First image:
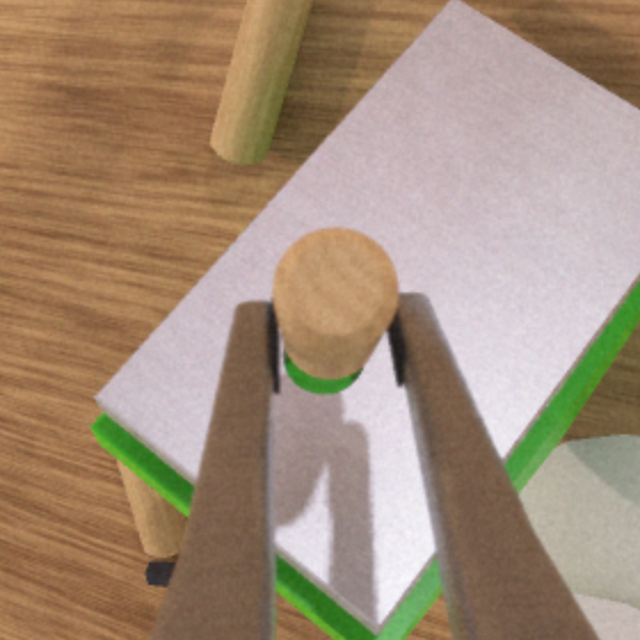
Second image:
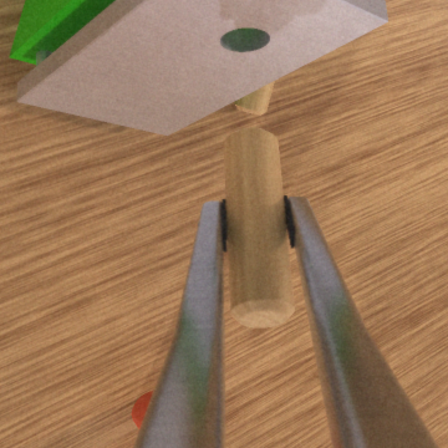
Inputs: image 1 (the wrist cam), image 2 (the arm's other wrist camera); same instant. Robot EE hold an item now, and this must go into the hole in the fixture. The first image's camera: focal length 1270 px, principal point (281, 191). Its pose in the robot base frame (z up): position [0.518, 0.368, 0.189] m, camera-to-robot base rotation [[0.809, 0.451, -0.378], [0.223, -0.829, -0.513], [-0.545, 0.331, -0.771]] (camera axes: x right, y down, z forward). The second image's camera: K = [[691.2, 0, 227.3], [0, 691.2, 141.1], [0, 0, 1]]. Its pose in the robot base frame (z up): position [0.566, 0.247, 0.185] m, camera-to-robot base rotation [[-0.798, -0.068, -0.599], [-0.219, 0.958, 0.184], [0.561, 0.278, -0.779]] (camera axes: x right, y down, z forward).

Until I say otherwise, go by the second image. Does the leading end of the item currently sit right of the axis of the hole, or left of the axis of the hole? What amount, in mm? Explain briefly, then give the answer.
Tip at (250, 139), hole at (245, 40)
Gap along the axis ≈ 28.2 mm
Pushed straight in, it lands at (242, 25)
Its miss has a component of 1.4 px left
Scale that way ≈ 4.2 px/mm
Offset = 1.4 / 4.2 = 0.3 mm
Final answer: Left, 0.3 mm
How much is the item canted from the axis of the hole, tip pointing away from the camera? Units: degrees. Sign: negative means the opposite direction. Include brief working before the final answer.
If it were straight, the item would be seen about 70° from end-on
It's seen about 55° from end-on
Its tail end leans 70 - 55 = 15° toward the camera, so its tip points away from the camera
Final answer: 15
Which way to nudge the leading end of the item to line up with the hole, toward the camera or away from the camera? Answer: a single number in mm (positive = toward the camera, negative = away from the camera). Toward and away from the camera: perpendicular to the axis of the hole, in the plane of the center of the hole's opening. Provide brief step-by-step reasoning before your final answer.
The second image: tip at (250, 139), hole at (245, 40)
The first image: tip at (329, 332), hole at (324, 354)
Let g be the gap along the axis, d the offset away from the second image's camera, and s the offset to the right in the second image
s ≈ -0.3 mm
In the second image it looks 21.5 mm out along the axis: 0.88 g + 0.47 d = 21.5
In the first image it looks 2.8 mm out along the axis: 0.34 g + 0.94 d - 0.06 s = 2.8
Solving: g = 28.3 mm, d = -7.3 mm
Final answer: -7.3
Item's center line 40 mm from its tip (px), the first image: (335, 288)
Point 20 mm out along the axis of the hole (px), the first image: (322, 303)
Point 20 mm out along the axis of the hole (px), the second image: (250, 116)
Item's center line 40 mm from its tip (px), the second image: (262, 314)
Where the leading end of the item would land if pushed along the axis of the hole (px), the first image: (330, 401)
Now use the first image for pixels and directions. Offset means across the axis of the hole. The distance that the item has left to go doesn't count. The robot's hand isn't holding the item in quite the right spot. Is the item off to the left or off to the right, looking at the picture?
It's off to the right.
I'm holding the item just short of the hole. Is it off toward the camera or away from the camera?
It's off toward the camera.
